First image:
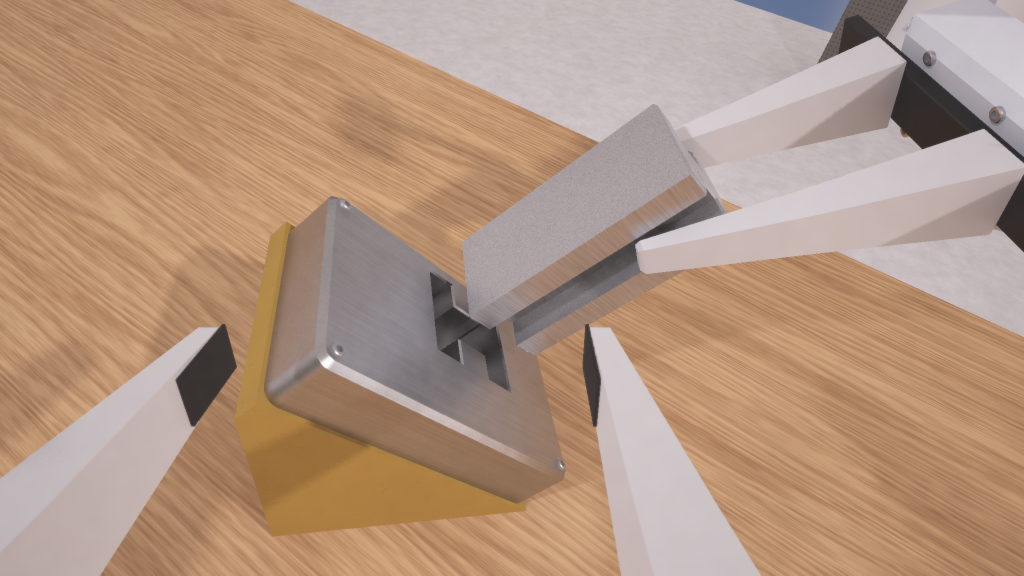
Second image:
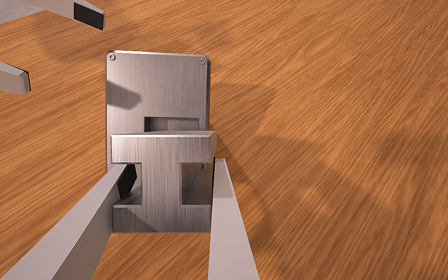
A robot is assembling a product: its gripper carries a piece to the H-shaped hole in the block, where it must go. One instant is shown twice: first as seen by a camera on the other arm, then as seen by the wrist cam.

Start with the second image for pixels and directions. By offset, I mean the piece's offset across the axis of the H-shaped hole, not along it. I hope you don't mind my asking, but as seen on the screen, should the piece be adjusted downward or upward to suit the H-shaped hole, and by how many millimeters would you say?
Upward, 8.5 mm
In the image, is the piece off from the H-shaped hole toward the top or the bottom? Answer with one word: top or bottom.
bottom
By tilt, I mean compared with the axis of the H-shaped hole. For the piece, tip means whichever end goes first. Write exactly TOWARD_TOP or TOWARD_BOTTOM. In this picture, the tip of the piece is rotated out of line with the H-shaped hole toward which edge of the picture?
TOWARD_BOTTOM
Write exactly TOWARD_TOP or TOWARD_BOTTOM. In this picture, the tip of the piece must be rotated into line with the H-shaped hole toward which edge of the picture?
TOWARD_TOP
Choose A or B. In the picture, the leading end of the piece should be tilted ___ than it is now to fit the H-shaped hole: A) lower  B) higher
B
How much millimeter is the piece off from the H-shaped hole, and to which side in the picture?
14.3 mm to the right
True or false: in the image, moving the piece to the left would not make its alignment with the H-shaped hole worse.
True
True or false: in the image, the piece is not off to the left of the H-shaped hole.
True
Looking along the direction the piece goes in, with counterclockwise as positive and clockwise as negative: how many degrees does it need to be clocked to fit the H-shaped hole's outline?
-2°
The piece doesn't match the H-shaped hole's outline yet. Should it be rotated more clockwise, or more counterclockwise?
It should be rotated more clockwise.
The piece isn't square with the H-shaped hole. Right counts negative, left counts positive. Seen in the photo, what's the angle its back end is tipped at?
4°
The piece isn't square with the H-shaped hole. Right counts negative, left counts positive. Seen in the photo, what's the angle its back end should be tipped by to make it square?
-4°
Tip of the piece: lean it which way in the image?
Left
